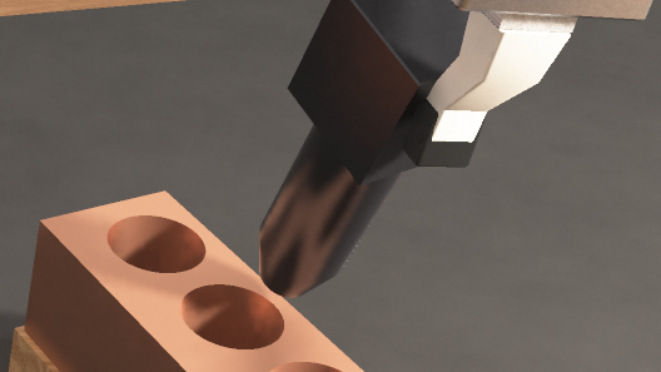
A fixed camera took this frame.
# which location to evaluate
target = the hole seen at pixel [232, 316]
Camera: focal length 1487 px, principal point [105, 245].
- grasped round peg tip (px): [285, 275]
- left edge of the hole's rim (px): [181, 302]
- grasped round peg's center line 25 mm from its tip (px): [312, 227]
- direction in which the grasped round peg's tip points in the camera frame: [-0.23, 0.58, 0.78]
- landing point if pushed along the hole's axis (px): [278, 301]
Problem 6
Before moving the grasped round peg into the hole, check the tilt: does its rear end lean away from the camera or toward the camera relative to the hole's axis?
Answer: toward
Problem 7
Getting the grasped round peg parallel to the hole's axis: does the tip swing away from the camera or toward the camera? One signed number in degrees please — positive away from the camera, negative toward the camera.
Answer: -16
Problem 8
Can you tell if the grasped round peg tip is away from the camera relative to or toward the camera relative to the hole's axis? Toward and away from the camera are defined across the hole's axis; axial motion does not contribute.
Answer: away
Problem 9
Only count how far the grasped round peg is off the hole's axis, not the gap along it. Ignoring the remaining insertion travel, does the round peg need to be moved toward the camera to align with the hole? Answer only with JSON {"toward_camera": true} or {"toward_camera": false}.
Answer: {"toward_camera": true}
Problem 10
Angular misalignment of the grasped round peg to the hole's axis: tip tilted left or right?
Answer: left
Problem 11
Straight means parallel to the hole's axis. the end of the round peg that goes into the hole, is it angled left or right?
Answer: left
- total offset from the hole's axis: 19 mm
